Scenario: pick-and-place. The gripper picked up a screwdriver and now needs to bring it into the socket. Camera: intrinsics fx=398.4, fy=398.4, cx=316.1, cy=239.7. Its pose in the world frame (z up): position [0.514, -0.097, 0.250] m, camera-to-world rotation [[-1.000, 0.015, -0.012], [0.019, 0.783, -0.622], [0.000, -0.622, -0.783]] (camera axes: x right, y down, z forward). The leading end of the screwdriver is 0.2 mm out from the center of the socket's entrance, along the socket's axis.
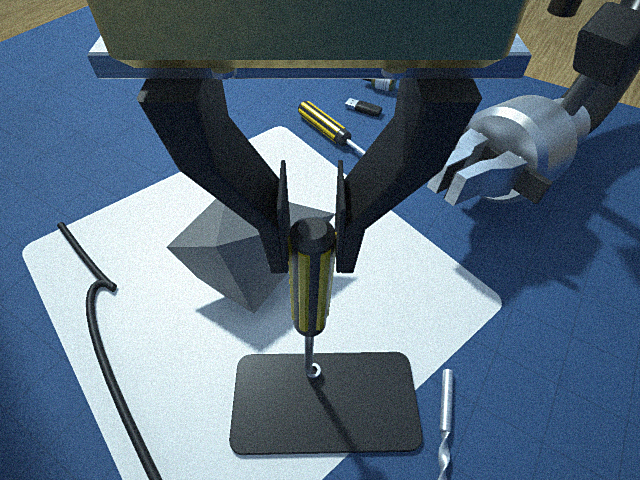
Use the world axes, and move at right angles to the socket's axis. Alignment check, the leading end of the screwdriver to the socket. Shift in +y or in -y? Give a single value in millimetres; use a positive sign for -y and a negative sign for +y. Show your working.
Move right ≈ 3.1 mm, along [-1.00, -0.02, 0.00]
Move away from the camera ≈ 0.4 mm, along [0.02, -1.00, 0.00]
y: 3.1 × -0.02 + 0.4 × -1.0 = -0.5 mm
Answer: +0.5
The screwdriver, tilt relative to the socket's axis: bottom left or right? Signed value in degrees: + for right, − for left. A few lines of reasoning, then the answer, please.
Bottom at x=308, y=370
50 mm back along its center line: x=309, y=337
If it were straight, that would be at x=306, y=335
The difference has a component of 2.5 px right
At about 1.96 px/mm, that's 2.5 / 1.96 = 1.3 mm
Its back end leans asin(1.3 / 50) = 1° that way, so its bottom points left
Answer: -1
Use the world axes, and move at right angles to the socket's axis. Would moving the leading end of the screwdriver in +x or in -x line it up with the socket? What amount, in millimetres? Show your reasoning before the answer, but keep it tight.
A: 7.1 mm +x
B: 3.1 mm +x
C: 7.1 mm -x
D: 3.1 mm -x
Move right ≈ 3.1 mm, along [-1.00, -0.02, 0.00]
Move away from the camera ≈ 0.4 mm, along [0.02, -1.00, 0.00]
x: 3.1 × -1.0 + 0.4 × 0.02 = -3.1 mm
Answer: D
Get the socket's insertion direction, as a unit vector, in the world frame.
[0.00, 0.00, -1.00]
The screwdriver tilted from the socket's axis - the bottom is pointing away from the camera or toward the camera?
away
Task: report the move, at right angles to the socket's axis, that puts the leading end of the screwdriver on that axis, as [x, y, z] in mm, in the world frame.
[-3.1, -0.5, 0.0]
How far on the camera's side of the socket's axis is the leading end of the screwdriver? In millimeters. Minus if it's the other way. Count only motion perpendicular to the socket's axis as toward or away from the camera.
+0.4
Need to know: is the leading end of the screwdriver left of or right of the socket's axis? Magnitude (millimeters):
left, 3.1 mm
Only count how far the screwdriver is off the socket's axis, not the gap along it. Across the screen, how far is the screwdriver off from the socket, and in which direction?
3.1 mm to the left
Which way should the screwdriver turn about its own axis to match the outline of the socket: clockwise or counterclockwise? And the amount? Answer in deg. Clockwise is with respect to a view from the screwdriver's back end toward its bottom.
Unclear from this view: somewhere between 20 degrees clockwise and 10 degrees counterclockwise. I'd look again from closer, or from another side.
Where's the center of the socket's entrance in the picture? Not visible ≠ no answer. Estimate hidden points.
x=313, y=369
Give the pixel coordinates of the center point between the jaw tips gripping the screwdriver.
x=312, y=248
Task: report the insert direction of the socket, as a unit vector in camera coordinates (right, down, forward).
[0.00, 0.62, 0.78]
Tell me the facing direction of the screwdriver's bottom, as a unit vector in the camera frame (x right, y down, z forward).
[-0.03, 0.60, 0.80]
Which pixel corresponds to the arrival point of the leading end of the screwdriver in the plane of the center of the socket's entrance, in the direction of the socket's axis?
x=308, y=370
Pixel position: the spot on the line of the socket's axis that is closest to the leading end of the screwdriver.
x=313, y=369
